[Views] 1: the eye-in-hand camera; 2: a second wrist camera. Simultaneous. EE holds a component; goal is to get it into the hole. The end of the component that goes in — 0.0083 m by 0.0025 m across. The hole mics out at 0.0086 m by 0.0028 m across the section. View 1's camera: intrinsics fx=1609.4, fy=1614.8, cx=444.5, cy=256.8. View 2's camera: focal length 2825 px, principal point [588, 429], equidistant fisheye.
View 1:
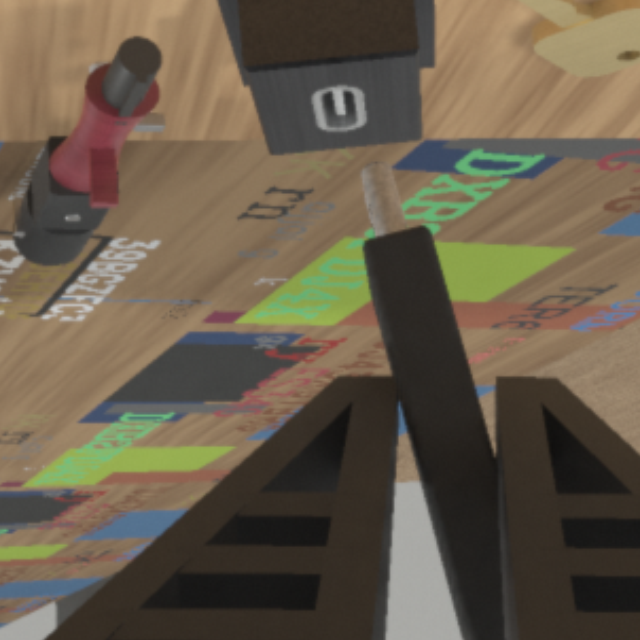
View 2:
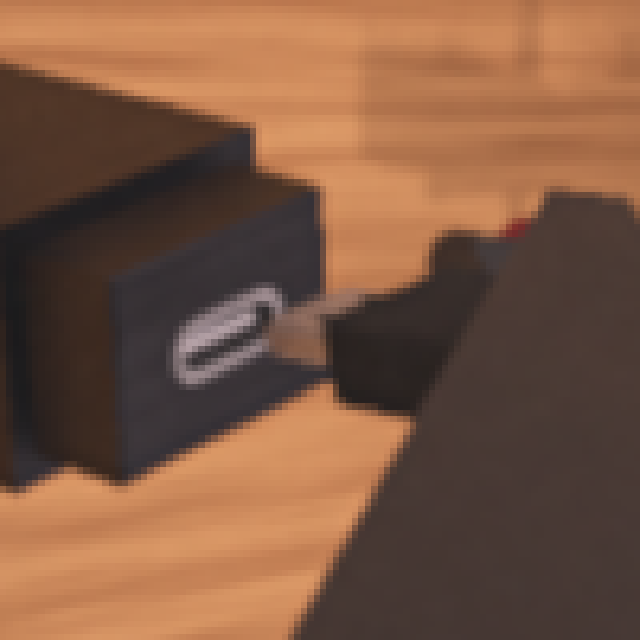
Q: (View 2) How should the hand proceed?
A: Tilt the component's tail end 5.0° toward the bottom of the picture and 8.8° away from the viewer, pivoting on its leading end. Shift the component 2 mm toward the bottom of the picture and 1 mm away from the viewer. Then guide it straight in.
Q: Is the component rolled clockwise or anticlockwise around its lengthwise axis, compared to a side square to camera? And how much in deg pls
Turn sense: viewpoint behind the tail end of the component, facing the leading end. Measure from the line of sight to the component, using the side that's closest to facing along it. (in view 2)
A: 24.5° anticlockwise
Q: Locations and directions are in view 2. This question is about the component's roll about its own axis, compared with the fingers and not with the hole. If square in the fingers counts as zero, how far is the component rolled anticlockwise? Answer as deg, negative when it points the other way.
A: 1.0
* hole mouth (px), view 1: [339, 109]
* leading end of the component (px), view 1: [377, 181]
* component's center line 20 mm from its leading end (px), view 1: [438, 403]
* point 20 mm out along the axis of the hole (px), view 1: [361, 337]
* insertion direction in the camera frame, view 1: [-0.11, -0.95, 0.28]
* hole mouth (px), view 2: [228, 335]
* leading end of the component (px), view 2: [311, 320]
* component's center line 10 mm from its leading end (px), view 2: [427, 340]
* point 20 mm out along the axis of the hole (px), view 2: [479, 415]
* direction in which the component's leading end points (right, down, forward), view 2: [-0.75, -0.14, 0.65]
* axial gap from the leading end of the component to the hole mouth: 7 mm
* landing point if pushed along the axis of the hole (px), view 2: [231, 295]
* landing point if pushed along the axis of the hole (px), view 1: [369, 107]
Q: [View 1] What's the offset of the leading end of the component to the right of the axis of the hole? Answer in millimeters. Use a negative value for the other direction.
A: 3
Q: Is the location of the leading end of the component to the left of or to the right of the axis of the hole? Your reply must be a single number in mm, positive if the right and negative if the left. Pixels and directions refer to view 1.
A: 3
